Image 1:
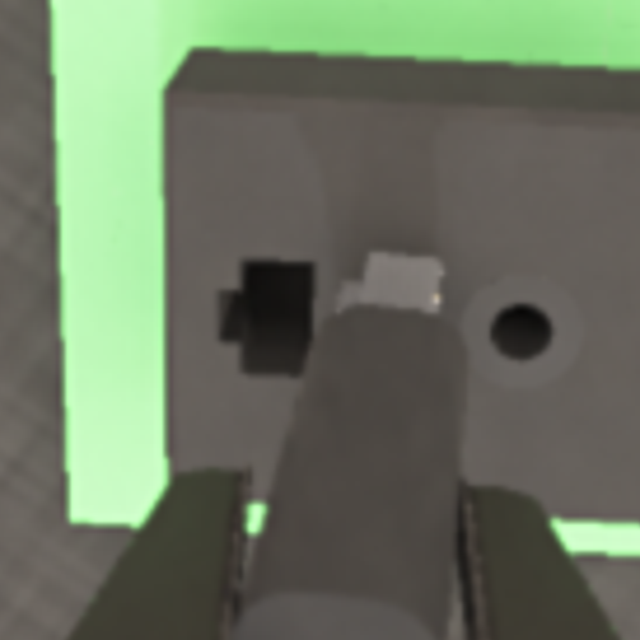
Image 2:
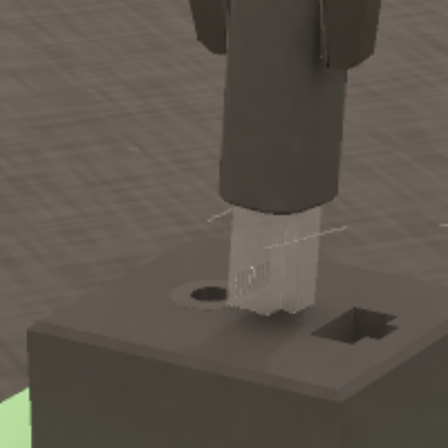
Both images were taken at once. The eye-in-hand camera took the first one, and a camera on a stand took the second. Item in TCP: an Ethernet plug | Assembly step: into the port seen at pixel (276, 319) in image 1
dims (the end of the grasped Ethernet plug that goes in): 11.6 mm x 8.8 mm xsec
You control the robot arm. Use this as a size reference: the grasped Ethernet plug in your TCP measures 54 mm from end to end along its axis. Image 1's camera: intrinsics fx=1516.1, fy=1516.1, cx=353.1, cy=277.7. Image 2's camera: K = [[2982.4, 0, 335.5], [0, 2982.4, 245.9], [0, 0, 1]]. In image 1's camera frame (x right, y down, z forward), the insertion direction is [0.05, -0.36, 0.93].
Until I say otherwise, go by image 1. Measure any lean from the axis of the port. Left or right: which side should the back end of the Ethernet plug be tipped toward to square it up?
Right

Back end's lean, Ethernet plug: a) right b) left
b

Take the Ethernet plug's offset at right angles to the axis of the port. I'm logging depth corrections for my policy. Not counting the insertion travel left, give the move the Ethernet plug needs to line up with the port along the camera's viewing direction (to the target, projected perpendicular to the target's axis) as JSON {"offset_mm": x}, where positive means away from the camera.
{"offset_mm": 4}

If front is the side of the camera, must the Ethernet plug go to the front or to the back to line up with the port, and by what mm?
To the back, 4 mm.

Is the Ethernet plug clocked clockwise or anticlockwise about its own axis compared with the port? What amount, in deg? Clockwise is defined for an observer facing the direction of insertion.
2 degrees clockwise

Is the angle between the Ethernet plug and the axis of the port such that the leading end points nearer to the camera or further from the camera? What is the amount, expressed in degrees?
4 degrees nearer

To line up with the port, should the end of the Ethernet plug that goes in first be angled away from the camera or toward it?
away
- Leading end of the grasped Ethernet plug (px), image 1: (400, 310)
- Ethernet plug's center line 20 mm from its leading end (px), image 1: (381, 418)
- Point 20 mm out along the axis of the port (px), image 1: (253, 412)
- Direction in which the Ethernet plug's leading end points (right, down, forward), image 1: [0.11, -0.42, 0.90]
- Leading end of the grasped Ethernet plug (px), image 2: (270, 300)
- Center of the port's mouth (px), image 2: (353, 325)
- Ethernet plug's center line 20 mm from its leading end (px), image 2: (280, 161)
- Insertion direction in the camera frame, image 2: [0.01, 0.94, 0.34]
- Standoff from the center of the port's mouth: 2 mm
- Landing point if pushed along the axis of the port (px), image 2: (271, 315)
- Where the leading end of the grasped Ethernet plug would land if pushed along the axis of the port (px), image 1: (401, 302)

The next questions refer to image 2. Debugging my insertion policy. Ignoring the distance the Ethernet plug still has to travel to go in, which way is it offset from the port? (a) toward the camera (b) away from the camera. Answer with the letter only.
b

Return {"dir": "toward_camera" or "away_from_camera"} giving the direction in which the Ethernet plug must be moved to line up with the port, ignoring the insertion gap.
{"dir": "toward_camera"}

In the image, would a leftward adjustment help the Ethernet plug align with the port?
No
